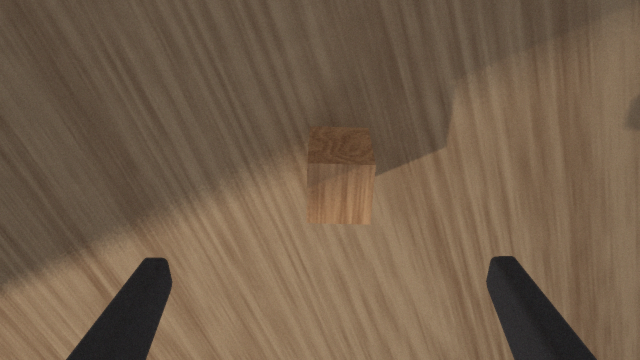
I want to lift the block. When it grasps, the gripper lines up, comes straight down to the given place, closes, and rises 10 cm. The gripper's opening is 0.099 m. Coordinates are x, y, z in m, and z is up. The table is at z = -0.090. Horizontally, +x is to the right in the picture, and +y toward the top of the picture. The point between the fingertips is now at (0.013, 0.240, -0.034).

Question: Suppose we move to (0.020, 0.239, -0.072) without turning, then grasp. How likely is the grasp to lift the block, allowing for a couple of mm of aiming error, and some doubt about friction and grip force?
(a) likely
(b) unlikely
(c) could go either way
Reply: a
